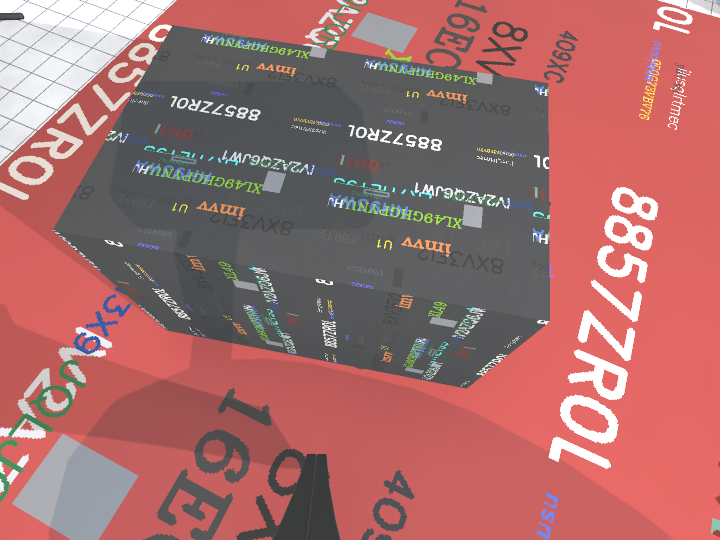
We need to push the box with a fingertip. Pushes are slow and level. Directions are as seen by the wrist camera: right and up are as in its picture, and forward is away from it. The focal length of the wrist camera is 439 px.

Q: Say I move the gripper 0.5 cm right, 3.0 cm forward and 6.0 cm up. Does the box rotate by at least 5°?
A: No

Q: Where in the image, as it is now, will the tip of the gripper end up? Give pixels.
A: (334, 293)

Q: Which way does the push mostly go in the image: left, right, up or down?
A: up

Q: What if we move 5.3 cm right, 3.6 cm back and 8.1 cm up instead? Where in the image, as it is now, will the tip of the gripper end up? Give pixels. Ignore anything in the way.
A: (498, 229)
